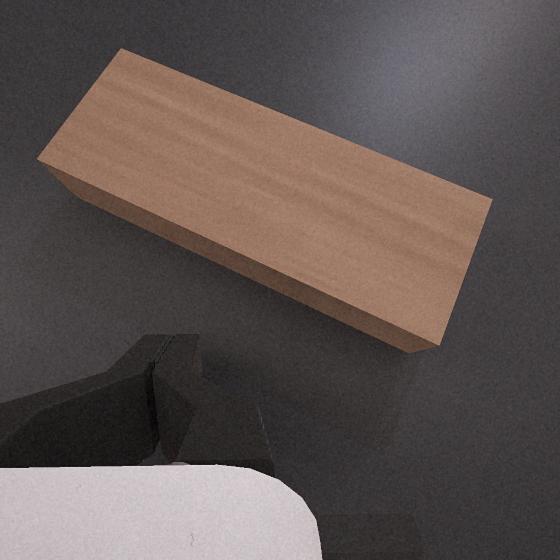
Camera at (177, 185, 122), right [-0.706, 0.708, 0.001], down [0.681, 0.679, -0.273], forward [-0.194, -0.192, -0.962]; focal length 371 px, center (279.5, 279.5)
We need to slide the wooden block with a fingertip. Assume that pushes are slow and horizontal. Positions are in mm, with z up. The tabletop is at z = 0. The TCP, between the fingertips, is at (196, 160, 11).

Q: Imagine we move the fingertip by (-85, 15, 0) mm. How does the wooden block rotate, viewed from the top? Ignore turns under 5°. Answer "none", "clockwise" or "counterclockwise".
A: counterclockwise

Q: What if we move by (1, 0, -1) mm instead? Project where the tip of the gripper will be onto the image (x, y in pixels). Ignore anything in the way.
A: (172, 374)
